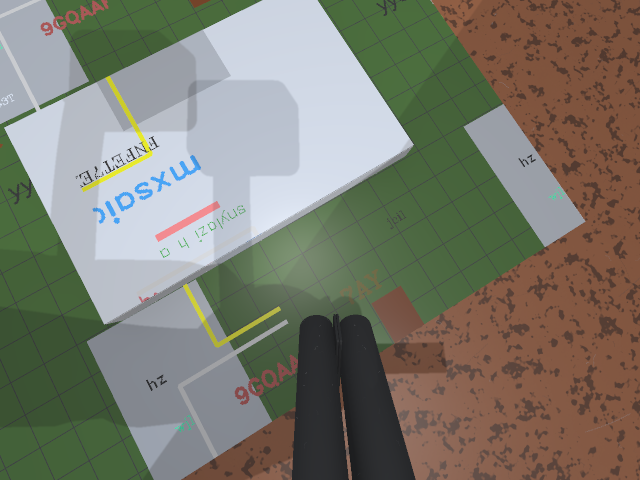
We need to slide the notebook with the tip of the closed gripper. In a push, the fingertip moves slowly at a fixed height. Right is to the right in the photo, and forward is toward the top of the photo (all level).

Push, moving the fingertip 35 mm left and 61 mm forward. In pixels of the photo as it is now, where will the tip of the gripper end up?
(253, 192)

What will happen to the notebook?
It slides along with almost no turn.

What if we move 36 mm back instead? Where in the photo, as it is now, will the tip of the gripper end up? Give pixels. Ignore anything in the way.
(335, 430)
